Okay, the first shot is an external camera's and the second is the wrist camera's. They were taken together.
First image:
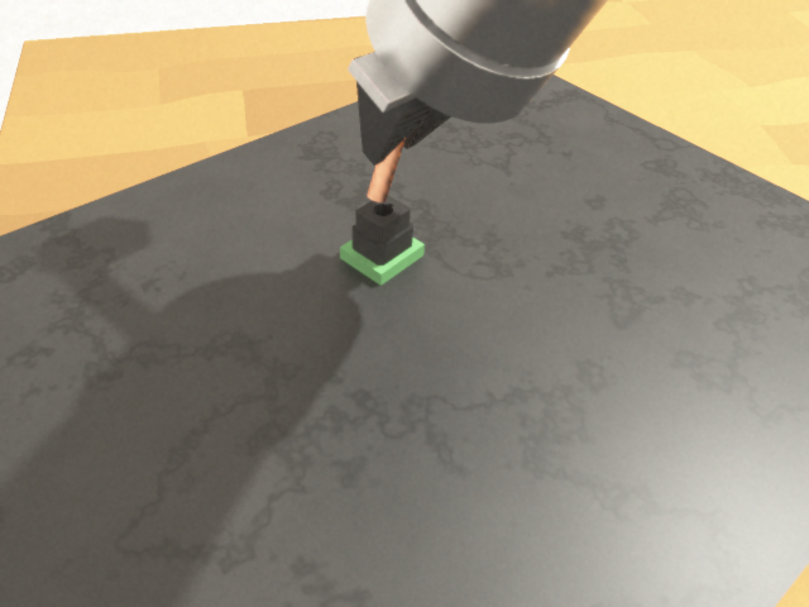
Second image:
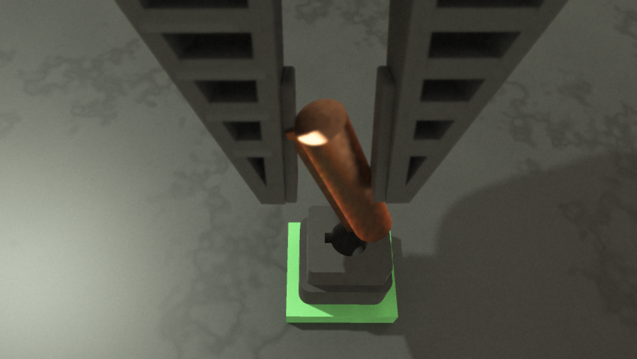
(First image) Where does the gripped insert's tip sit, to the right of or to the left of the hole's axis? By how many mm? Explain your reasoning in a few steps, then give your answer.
Tip at (376, 197), hole at (382, 209)
Gap along the axis ≈ 9.8 mm
Pushed straight in, it lands at (376, 213)
Its miss has a component of 6.6 px left
Scale that way ≈ 1.98 px/mm
Offset = 6.6 / 1.98 = 3.3 mm
Final answer: left, 3.3 mm

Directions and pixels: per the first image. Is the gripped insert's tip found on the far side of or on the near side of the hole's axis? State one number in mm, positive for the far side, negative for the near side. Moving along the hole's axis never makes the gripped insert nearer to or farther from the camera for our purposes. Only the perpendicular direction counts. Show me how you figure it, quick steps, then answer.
The first image: tip at (376, 197), hole at (382, 209)
The second image: tip at (372, 224), hole at (349, 238)
Let g be the gap along the axis, d the offset away from the first image's camera, and s the offset to the right in the first image
s ≈ -3.3 mm
In the first image it looks 5.8 mm out along the axis: 0.8 g + 0.6 d = 5.8
In the second image it looks 5.1 mm out along the axis: 0.4 g - 0.8 d + 0.45 s = 5.1
Solving: g = 9.8 mm, d = -3.3 mm
Final answer: -3.3

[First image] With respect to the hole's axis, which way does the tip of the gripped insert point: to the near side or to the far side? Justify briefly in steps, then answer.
If it were straight, the gripped insert would be seen about 54° from end-on
It's seen about 69° from end-on
Its tail end leans 69 - 54 = 15° to the far side, so its tip points to the near side
Final answer: near side

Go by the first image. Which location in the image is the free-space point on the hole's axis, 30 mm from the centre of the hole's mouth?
(383, 159)

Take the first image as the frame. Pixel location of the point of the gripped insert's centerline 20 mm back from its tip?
(388, 160)

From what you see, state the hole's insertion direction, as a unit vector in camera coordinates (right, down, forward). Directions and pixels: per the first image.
[-0.03, 0.72, 0.69]

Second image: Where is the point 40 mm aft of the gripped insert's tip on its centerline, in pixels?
(325, 131)

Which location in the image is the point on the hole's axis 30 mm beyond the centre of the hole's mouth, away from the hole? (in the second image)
(365, 183)

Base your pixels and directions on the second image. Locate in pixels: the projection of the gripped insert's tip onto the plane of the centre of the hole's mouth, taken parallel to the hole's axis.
(366, 239)

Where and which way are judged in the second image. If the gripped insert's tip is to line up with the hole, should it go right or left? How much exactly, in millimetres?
left, 4.4 mm

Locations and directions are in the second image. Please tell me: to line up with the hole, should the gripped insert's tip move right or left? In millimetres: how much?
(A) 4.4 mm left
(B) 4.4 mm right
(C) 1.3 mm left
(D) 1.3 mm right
A
